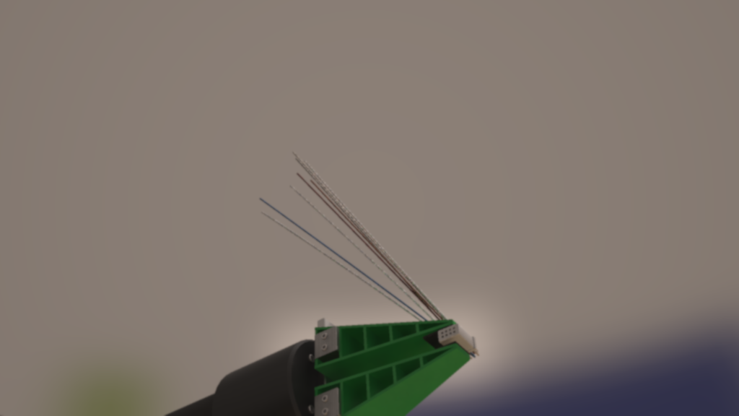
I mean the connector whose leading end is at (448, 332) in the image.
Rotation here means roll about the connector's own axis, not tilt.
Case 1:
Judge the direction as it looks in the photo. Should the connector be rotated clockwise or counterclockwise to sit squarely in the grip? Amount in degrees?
0 degrees
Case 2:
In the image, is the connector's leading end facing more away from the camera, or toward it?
toward
